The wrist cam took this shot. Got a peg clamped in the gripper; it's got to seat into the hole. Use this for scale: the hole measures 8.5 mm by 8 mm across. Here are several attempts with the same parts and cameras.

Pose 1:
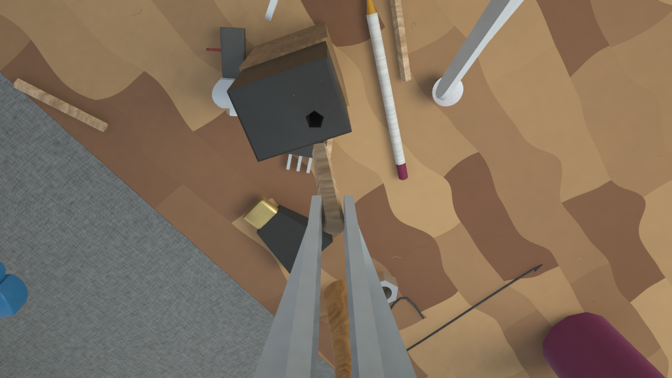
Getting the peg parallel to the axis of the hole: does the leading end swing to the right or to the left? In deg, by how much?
Right, 4°
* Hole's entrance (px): (314, 120)
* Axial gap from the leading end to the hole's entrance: 21.9 mm

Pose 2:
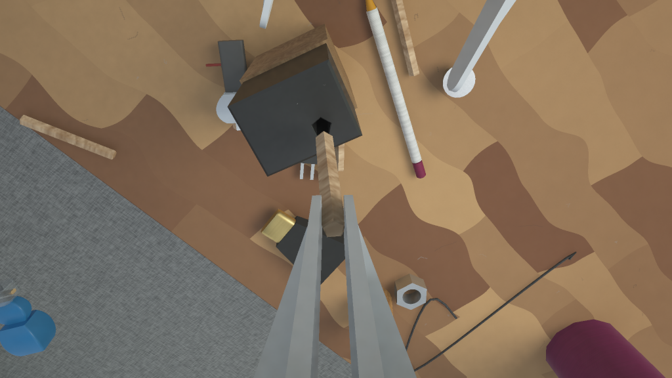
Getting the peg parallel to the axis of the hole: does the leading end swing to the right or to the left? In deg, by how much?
Right, 1°
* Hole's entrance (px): (321, 127)
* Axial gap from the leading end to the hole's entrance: 10.3 mm
